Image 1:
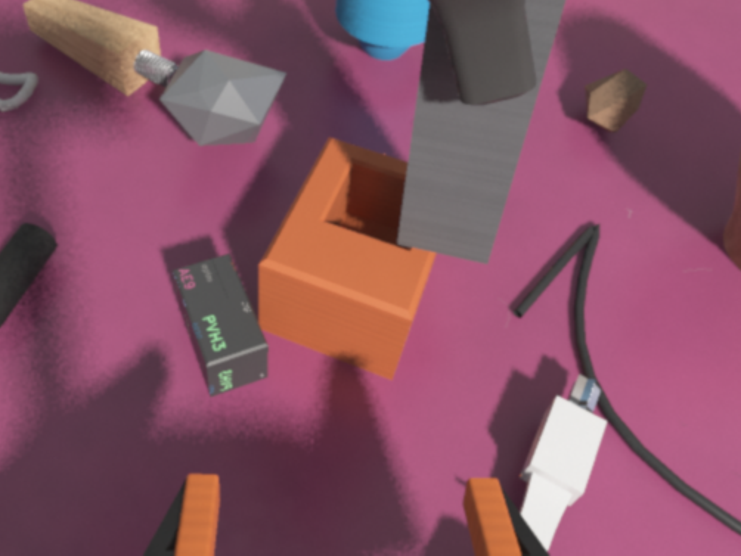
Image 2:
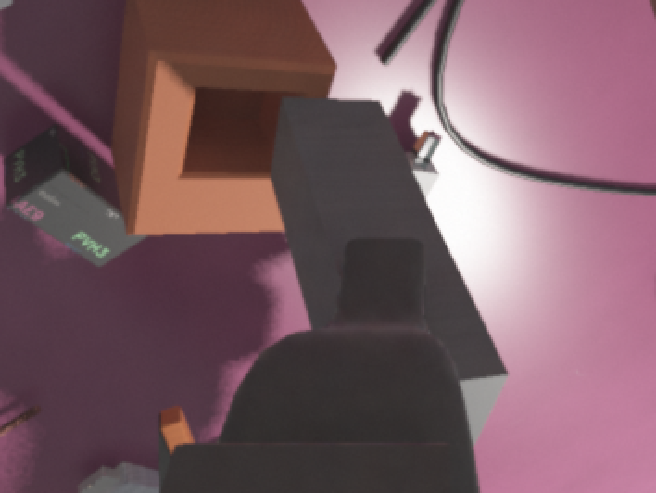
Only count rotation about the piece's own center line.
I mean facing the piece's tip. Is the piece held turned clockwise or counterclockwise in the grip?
Counterclockwise

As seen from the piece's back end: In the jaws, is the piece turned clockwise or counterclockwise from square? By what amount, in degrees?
Clockwise, 13°

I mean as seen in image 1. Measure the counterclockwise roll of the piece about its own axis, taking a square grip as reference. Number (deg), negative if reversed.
-13

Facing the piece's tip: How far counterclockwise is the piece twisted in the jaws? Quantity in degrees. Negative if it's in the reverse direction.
+13
